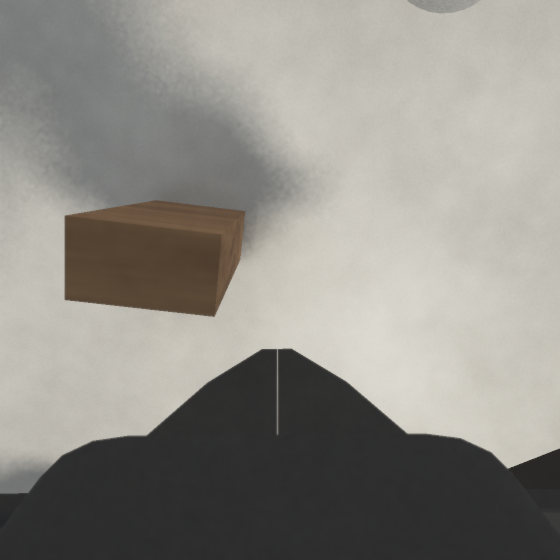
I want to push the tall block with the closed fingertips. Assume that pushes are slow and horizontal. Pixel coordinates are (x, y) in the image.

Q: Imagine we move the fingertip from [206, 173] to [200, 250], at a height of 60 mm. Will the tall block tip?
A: Yes
